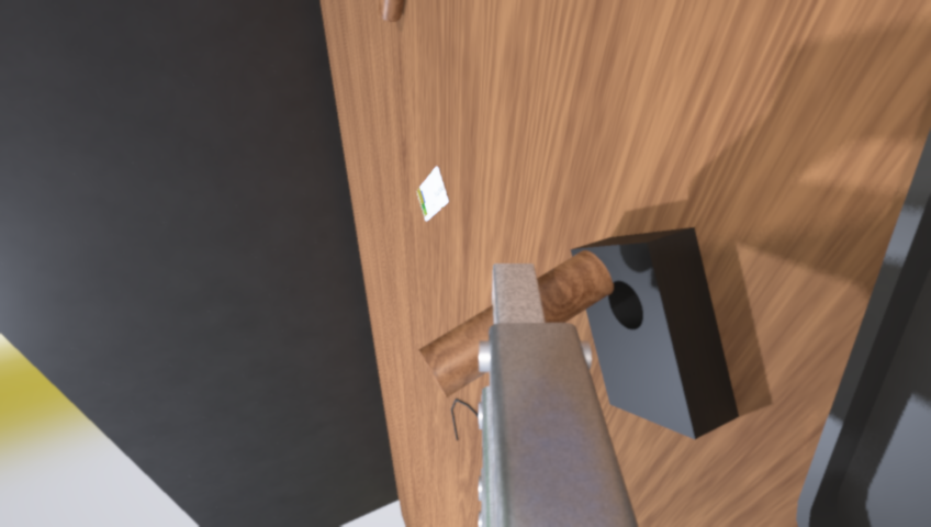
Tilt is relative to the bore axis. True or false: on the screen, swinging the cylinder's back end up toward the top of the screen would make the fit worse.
False
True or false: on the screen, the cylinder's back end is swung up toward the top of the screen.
False
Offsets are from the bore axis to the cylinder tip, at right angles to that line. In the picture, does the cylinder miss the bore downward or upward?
It misses upward in the picture.
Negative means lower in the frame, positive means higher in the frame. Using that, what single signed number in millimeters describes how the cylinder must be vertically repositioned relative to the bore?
-10.4 mm
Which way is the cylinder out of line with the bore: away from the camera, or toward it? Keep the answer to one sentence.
It is out of line toward the camera.
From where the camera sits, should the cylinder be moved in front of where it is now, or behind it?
behind
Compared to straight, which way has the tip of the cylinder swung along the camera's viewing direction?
Toward the camera
